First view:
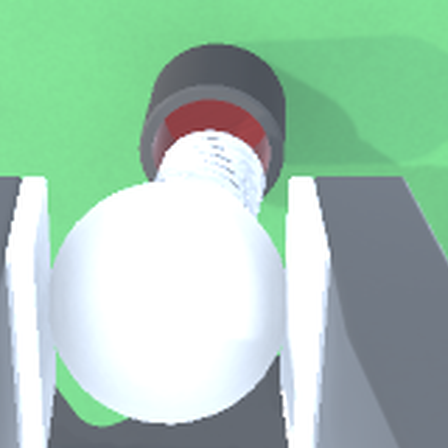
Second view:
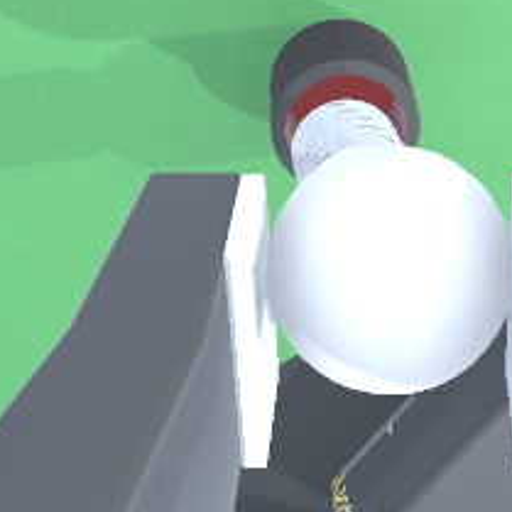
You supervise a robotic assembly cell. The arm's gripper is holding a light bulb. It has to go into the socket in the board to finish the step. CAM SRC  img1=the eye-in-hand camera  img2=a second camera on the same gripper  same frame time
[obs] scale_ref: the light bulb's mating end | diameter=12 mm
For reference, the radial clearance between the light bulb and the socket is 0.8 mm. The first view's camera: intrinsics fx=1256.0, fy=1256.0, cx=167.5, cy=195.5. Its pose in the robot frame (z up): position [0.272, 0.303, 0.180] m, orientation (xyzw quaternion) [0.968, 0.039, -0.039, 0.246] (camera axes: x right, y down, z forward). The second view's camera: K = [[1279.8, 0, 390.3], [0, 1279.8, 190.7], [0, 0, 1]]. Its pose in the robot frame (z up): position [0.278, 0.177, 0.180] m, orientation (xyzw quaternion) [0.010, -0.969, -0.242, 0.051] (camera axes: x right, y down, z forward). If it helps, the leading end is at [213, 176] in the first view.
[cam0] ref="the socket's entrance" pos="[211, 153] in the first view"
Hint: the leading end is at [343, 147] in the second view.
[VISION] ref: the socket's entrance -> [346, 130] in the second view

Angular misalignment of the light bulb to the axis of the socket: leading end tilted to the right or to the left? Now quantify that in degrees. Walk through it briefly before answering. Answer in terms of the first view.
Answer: Leading end at [213, 176]
30 mm back along its center line: [159, 325]
If it were straight, that would be at [193, 328]
The difference has a component of 34.5 px to the left
At about 11.0 px/mm, that's 34.5 / 11.0 = 3.1 mm
Its back end leans asin(3.1 / 30) = 6° that way, so its leading end points to the right
So: right, 6 degrees

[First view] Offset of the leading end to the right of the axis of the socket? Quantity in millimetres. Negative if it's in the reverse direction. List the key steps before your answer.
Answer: Leading end at [213, 176], socket at [211, 153]
Gap along the axis ≈ 4.9 mm
Pushed straight in, it lands at [216, 156]
Its miss has a component of 5.7 px to the right
Scale that way ≈ 8.7 px/mm
Offset = 5.7 / 8.7 = 0.7 mm
So: 0.7

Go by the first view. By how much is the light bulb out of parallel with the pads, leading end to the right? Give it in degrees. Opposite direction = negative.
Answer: 11

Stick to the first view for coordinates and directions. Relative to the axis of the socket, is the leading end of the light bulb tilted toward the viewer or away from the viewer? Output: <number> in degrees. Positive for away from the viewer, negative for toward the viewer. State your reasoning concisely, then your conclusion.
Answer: If it were straight, the light bulb would be seen about 28° from end-on
It's seen about 29° from end-on
Its back end leans 29 - 28 = 1° away from the viewer, so its leading end points toward the viewer
So: -1
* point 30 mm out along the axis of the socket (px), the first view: [190, 295]
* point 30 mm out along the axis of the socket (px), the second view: [367, 270]
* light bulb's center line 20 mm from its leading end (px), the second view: [378, 237]
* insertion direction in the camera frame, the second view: [-0.09, -0.47, 0.88]
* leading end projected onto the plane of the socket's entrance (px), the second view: [340, 127]
